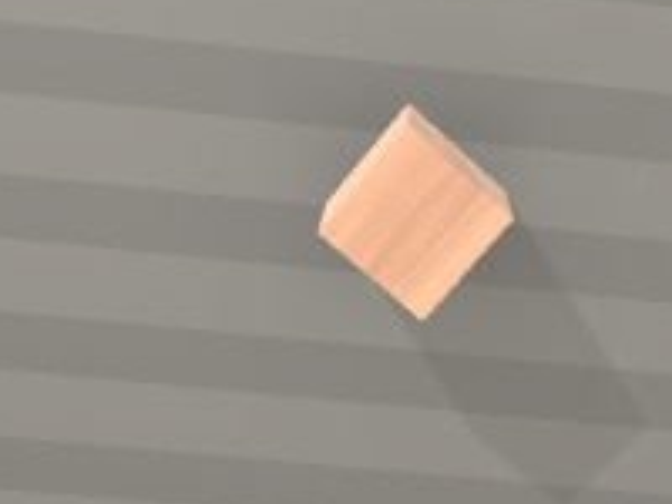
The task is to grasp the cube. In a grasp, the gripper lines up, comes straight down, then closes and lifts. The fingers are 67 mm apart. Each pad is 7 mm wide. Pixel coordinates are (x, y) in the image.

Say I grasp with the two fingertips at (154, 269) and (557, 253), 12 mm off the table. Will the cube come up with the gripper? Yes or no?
No
